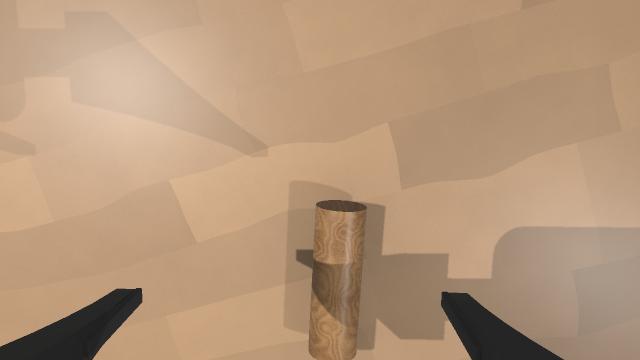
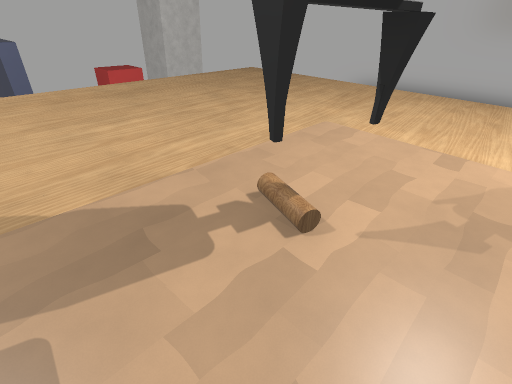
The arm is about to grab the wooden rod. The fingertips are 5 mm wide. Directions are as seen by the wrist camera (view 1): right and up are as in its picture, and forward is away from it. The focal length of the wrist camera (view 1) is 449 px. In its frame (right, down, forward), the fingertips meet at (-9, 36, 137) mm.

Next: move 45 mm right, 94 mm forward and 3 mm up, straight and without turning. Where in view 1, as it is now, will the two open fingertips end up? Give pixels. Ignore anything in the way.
(302, 242) and (479, 244)

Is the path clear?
No.

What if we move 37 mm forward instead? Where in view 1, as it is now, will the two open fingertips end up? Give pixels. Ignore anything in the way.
(180, 270) and (415, 273)

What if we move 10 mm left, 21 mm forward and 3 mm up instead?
(136, 271) and (395, 274)

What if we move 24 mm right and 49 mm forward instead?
(247, 264) and (467, 267)

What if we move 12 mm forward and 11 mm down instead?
(155, 318) and (430, 322)
